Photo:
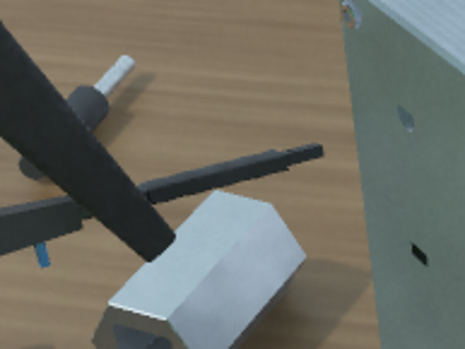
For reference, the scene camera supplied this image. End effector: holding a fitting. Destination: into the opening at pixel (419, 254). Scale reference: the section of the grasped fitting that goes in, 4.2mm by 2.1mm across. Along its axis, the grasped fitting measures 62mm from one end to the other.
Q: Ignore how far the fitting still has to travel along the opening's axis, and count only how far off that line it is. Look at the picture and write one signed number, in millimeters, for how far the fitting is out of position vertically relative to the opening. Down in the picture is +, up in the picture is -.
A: -23.0 mm
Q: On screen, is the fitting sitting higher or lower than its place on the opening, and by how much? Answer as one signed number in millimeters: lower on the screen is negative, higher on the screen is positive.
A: +23.0 mm
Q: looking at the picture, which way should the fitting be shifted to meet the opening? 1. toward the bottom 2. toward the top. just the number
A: 1
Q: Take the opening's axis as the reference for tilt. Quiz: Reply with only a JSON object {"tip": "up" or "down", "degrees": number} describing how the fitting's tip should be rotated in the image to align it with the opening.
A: {"tip": "up", "degrees": 8}
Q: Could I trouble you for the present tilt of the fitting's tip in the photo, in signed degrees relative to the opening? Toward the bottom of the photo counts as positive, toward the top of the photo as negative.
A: +8°
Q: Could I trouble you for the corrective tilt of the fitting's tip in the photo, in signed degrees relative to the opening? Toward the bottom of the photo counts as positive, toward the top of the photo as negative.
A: -8°
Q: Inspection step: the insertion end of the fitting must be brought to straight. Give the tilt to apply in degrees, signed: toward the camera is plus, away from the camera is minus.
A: -7°
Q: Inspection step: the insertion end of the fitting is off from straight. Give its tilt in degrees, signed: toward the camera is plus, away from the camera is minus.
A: 7°
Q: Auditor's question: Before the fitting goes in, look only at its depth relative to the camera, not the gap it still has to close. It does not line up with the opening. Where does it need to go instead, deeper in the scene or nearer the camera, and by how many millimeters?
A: Nearer the camera, 20.6 mm
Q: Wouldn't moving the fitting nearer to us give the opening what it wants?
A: Yes
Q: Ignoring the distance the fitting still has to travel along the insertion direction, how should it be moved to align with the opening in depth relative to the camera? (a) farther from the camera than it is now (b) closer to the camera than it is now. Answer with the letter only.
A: b
